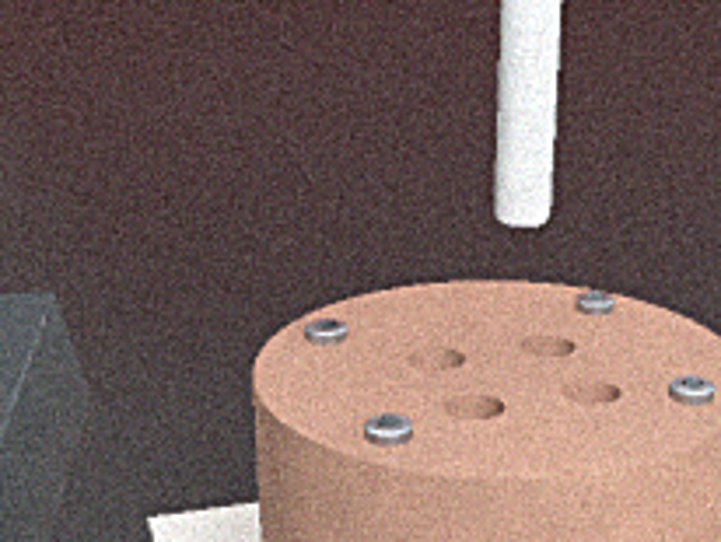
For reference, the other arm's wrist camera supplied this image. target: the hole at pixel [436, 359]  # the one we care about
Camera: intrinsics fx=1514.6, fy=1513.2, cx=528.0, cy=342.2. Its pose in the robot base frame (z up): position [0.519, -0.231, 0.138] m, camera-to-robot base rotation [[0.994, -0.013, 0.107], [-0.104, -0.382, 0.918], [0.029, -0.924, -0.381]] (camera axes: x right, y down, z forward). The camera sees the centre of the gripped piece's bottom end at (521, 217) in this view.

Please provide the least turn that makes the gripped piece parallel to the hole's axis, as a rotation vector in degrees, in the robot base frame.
[-3, 0, 0]
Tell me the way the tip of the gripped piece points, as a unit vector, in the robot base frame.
[-0.01, 0.05, -1.00]
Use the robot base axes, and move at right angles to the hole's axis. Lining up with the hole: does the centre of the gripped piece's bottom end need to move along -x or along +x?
-x
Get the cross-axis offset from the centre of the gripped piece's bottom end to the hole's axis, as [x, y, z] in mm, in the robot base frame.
[-12.5, -2.6, 0.0]
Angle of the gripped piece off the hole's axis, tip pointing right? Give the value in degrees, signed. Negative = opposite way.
-1
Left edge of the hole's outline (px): (407, 358)
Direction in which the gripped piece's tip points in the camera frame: [-0.04, 0.90, 0.43]
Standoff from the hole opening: 21.4 mm
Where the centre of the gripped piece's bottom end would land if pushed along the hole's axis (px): (518, 351)
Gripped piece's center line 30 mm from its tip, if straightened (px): (527, 12)
